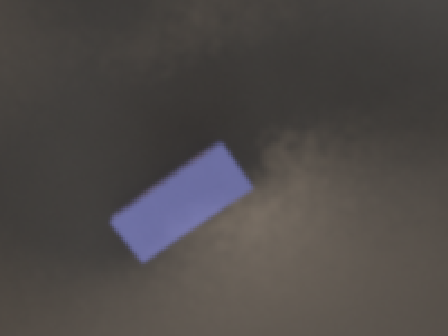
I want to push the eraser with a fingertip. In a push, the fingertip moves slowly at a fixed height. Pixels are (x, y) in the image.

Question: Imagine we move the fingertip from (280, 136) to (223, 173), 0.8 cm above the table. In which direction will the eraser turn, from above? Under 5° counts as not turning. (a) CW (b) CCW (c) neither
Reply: c
